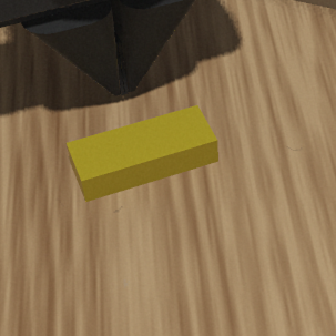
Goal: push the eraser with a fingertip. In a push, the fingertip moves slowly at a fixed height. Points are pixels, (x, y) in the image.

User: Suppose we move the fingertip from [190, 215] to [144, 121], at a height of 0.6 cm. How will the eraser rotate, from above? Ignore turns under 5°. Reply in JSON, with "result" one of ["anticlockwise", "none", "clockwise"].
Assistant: {"result": "anticlockwise"}

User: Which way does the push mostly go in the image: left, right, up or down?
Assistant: up
